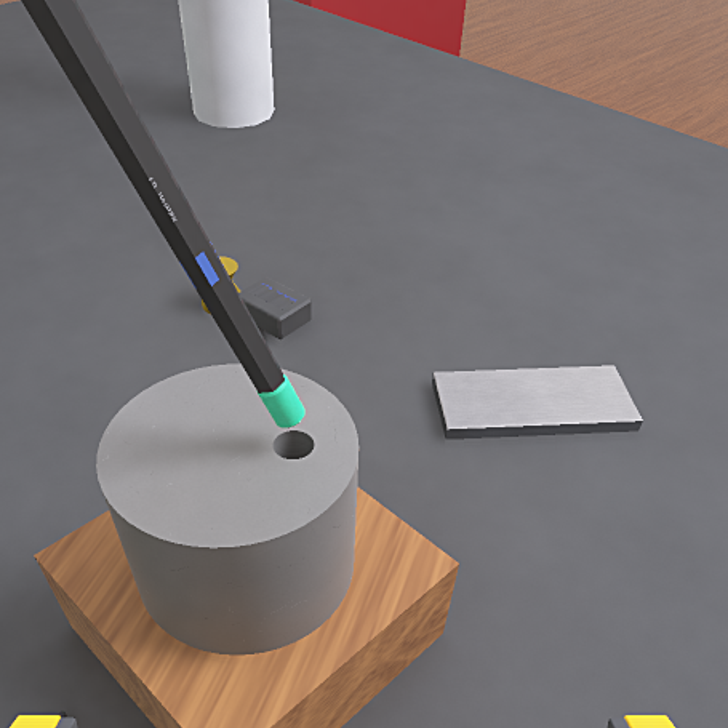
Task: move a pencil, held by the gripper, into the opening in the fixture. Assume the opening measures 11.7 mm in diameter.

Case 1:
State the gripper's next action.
Swing the pencil's top 21.4 degrees right, pivoting on its leading end. Then guide it straight in.
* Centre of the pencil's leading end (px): (291, 418)
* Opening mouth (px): (293, 444)
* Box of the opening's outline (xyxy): [272, 430, 314, 459]
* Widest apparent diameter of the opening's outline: 42 px
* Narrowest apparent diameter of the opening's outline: 29 px
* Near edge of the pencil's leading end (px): (292, 426)
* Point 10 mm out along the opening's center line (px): (292, 418)
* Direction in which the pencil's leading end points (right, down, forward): [0.35, 0.60, 0.71]
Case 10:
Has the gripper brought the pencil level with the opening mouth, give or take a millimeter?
No
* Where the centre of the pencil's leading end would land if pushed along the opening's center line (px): (293, 444)
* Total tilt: 21.5 degrees
